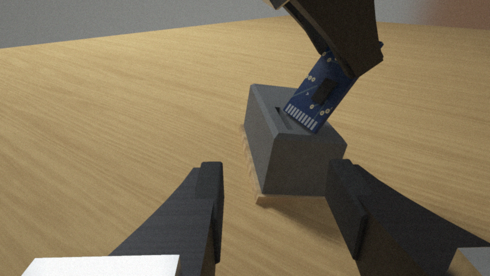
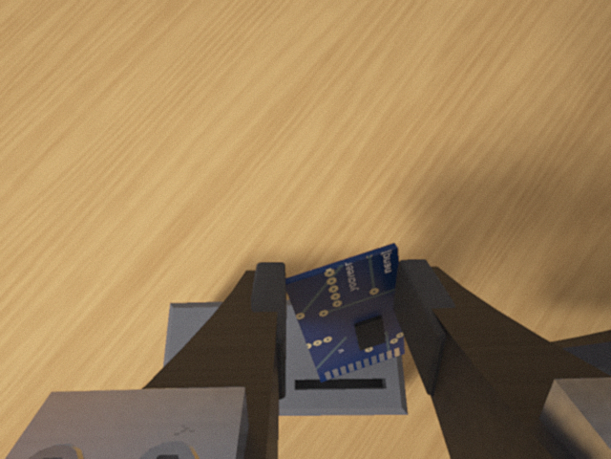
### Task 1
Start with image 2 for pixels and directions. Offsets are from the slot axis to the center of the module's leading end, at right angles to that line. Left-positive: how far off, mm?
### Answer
-5.7 mm
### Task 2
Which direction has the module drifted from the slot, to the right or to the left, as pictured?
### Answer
It has drifted to the right.
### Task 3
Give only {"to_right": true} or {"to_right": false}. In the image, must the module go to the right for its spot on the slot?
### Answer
{"to_right": false}
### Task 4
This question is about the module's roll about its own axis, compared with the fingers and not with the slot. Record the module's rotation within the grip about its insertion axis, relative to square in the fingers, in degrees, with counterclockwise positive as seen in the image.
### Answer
+12°
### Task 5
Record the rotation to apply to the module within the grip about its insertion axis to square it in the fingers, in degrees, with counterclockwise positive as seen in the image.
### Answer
-12°
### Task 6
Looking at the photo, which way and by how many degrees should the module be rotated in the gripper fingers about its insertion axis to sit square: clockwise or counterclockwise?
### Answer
clockwise, 12°
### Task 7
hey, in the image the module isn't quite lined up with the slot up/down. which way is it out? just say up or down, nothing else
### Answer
up
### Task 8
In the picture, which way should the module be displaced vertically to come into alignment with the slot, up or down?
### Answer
Down
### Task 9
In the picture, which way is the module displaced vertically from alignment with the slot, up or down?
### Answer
Up
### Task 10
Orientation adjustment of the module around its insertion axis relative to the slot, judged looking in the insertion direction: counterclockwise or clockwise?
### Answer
clockwise
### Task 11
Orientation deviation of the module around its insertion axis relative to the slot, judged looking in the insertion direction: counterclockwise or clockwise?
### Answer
counterclockwise
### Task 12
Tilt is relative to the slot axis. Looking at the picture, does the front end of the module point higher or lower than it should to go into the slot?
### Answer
lower
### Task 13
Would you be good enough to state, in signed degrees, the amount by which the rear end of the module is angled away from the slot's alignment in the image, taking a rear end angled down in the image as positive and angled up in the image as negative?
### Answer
-27°
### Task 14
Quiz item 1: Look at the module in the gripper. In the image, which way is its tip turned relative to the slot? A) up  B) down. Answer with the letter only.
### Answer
B
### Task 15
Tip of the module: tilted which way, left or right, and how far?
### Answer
9° to the right
